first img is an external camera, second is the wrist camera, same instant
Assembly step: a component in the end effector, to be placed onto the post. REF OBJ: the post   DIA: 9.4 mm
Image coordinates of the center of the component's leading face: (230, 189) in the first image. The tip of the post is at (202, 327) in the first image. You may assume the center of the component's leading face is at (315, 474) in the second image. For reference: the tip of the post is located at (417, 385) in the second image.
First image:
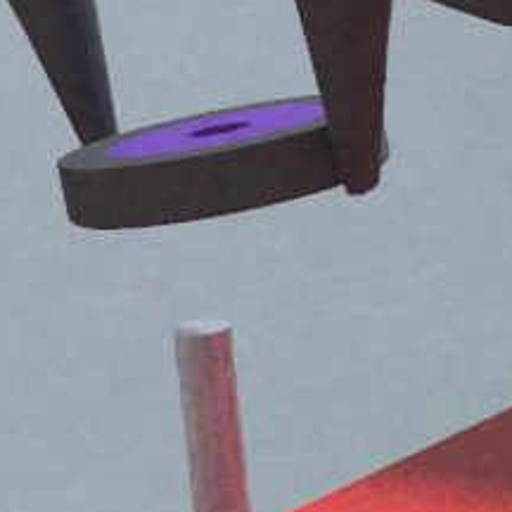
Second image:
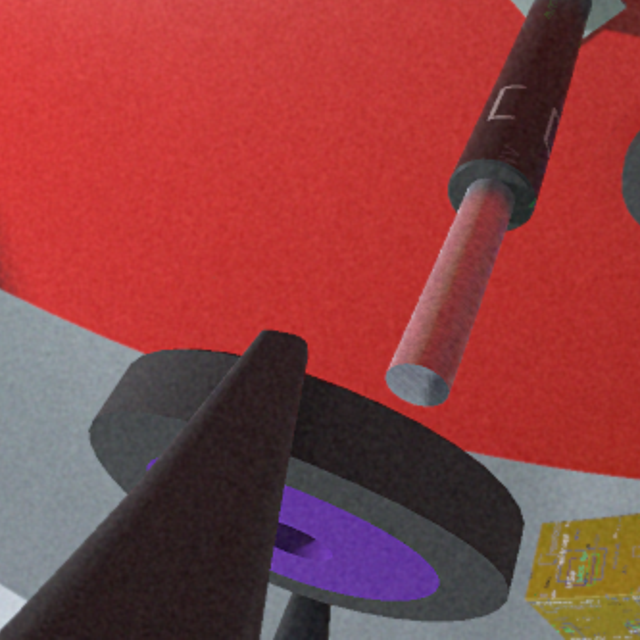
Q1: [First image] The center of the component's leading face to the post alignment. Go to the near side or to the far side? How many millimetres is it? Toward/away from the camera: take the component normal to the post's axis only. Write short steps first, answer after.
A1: The first image: leading end at (230, 189), post at (202, 327)
The second image: leading end at (315, 474), post at (417, 385)
Let g be the gap along the axis, d the offset away from the first image's camera, and s the offset to the right in the first image
s ≈ 6.8 mm
In the first image it looks 21.2 mm out along the axis: 0.97 g + 0.26 d = 21.2
In the second image it looks -7.4 mm across the axis (right is positive): -0.55 d - 0.83 s = -7.4
Solving: g = 21.0 mm, d = 3.2 mm
Answer: 3.2 mm to the near side
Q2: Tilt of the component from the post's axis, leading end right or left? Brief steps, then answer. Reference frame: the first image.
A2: Leading end at (230, 189)
10 mm back along its center line: (218, 128)
If it were straight, that would be at (223, 128)
The difference has a component of 5.7 px left
At about 6.28 px/mm, that's 5.7 / 6.28 = 0.9 mm
Its back end leans asin(0.9 / 10) = 5° that way, so its leading end points right
Answer: Right
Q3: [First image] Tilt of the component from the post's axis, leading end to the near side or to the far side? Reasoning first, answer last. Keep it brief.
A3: If it were straight, the component would be seen about 77° from end-on
It's seen about 82° from end-on
Its back end leans 82 - 77 = 5° to the far side, so its leading end points to the near side
Answer: Near side
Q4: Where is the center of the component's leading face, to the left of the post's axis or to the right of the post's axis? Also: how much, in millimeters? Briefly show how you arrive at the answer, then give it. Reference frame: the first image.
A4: Leading end at (230, 189), post at (202, 327)
Gap along the axis ≈ 21.2 mm
Pushed straight on, it lands at (243, 317)
Its miss has a component of 42.6 px right
Scale that way ≈ 6.23 px/mm
Offset = 42.6 / 6.23 = 6.8 mm
Answer: 6.8 mm right
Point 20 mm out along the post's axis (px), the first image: (188, 205)
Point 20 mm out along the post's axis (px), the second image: (372, 494)
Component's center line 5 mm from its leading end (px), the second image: (301, 507)
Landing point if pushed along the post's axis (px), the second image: (369, 362)
